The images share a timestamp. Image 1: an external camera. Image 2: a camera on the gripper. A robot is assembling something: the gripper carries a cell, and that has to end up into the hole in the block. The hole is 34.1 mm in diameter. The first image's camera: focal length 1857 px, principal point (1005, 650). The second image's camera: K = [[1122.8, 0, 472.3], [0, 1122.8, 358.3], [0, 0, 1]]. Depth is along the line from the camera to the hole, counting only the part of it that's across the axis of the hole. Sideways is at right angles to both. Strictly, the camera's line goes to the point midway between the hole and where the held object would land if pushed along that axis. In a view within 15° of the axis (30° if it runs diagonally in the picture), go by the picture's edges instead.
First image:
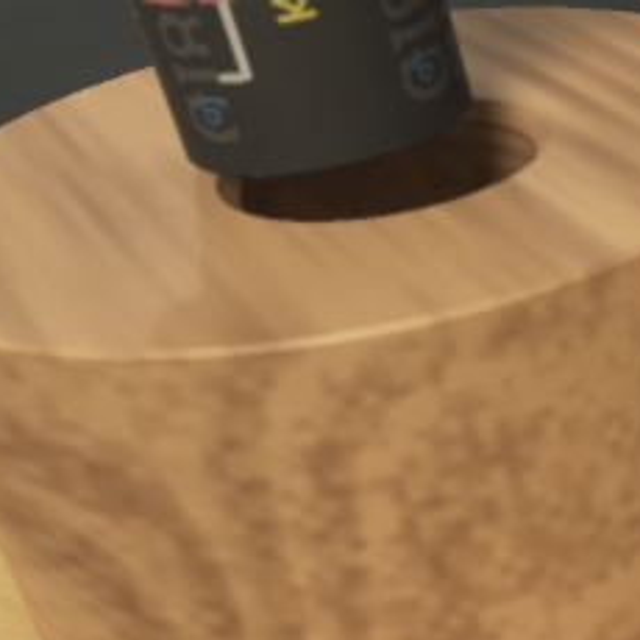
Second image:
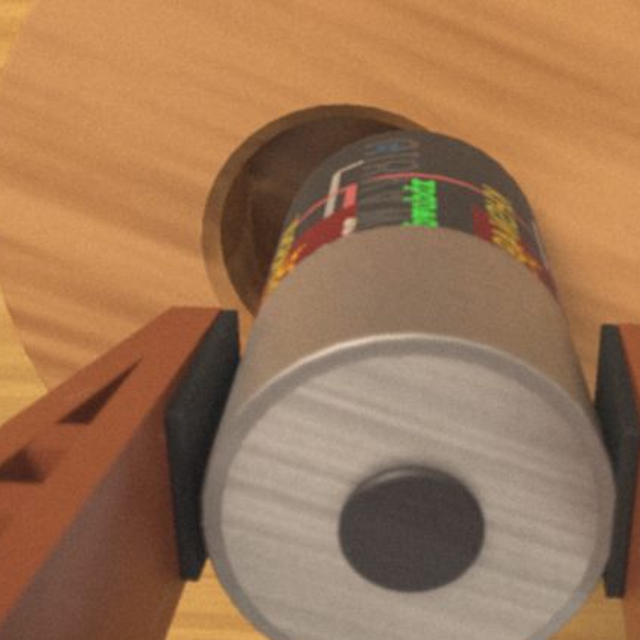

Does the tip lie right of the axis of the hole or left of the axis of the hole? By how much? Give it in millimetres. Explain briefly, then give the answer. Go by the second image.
Tip at (411, 256), hole at (349, 250)
Gap along the axis ≈ 2.3 mm
Pushed straight in, it lands at (412, 250)
Its miss has a component of 62.3 px right
Scale that way ≈ 7.75 px/mm
Offset = 62.3 / 7.75 = 8.0 mm
=> right, 8.0 mm
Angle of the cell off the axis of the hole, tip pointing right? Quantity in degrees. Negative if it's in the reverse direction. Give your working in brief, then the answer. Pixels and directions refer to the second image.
Tip at (411, 256)
50 mm back along its center line: (411, 455)
If it were straight, that would be at (386, 455)
The difference has a component of 24.2 px right
At about 11.39 px/mm, that's 24.2 / 11.39 = 2.1 mm
Its rear end leans asin(2.1 / 50) = 2° that way, so its tip points left
=> -2
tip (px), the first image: (332, 126)
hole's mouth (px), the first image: (385, 155)
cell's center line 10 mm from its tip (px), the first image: (305, 41)
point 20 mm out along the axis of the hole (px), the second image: (332, 311)
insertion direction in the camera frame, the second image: [-0.01, -0.43, 0.90]
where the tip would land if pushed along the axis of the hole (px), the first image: (337, 145)
